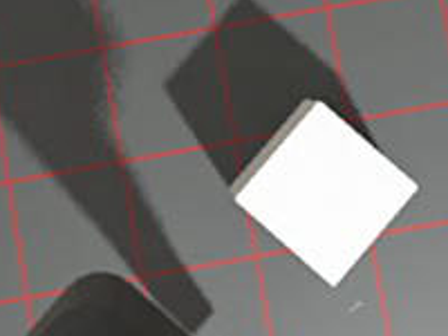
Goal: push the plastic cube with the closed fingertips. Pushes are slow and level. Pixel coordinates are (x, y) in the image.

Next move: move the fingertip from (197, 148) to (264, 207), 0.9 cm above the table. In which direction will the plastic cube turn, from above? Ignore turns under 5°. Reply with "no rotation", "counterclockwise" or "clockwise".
counterclockwise
